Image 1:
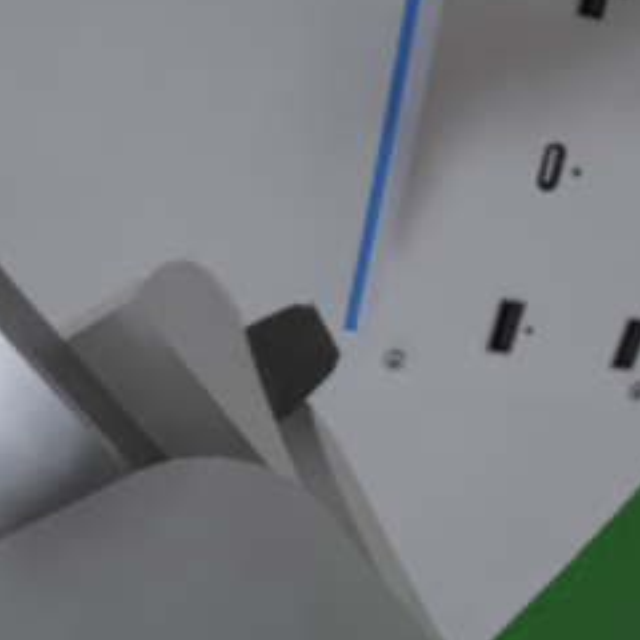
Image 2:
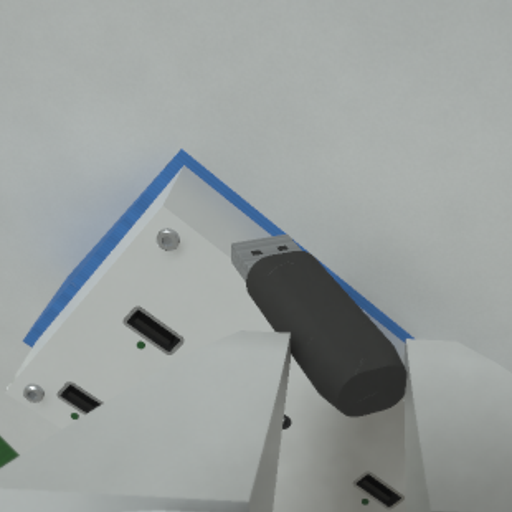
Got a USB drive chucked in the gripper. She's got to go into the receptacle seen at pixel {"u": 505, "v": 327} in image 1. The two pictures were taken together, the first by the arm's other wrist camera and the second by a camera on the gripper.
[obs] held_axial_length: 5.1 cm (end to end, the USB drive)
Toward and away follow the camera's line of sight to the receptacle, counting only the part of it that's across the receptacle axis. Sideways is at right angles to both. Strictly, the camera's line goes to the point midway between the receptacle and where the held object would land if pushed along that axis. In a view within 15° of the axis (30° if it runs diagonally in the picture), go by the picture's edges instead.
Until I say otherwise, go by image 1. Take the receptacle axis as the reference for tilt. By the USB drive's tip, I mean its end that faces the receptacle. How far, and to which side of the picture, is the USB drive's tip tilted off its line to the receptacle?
7° to the right
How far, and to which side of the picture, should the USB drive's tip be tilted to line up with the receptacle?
7° to the left
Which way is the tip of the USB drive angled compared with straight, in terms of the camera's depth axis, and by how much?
Away from the camera, 26°
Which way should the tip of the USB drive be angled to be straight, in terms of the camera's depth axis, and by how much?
Toward the camera, 26°
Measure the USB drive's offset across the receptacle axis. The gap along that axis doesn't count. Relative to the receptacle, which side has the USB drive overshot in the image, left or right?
Left
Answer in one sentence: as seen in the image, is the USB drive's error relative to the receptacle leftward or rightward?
Its error is leftward.
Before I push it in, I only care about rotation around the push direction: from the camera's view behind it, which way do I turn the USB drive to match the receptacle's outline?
Clockwise
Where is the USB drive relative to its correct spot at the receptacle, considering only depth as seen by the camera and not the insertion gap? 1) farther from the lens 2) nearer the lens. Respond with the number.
2
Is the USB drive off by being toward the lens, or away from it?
Toward the lens, 17.3 mm.
